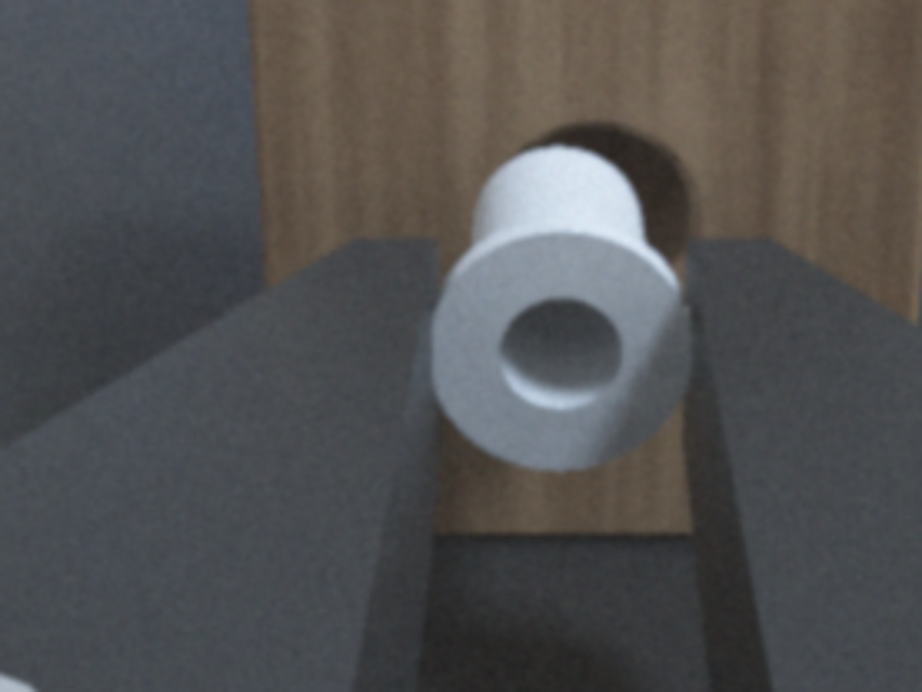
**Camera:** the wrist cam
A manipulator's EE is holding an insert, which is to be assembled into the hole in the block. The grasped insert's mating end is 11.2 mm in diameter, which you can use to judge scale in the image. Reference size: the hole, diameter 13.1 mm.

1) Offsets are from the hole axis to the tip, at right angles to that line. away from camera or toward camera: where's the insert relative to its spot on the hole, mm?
toward camera, 0.7 mm
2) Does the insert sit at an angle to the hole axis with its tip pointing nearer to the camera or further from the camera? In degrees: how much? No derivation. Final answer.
further, 1.6 degrees
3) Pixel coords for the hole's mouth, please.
(595, 220)
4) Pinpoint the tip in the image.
(557, 226)
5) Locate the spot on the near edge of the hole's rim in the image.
(594, 131)
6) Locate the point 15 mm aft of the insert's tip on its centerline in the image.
(560, 328)
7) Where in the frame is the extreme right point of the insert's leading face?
(640, 224)
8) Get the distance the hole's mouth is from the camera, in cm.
11.7 cm
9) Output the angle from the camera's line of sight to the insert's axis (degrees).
23.4 degrees
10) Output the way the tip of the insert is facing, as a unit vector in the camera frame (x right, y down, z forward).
[-0.02, -0.30, 0.95]
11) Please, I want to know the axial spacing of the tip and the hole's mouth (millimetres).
2.3 mm
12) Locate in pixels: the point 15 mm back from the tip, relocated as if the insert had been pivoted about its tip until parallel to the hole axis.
(556, 335)
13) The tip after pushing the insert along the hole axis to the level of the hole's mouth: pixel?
(557, 212)
